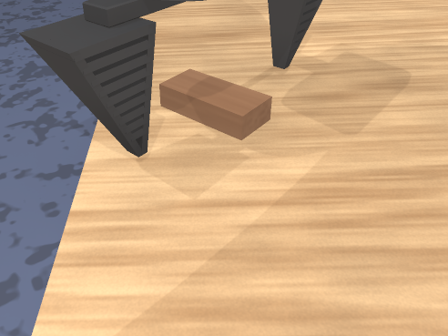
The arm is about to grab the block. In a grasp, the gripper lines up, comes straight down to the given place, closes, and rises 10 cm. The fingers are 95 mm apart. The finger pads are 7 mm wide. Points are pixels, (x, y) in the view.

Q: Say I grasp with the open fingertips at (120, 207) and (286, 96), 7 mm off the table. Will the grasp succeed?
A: No
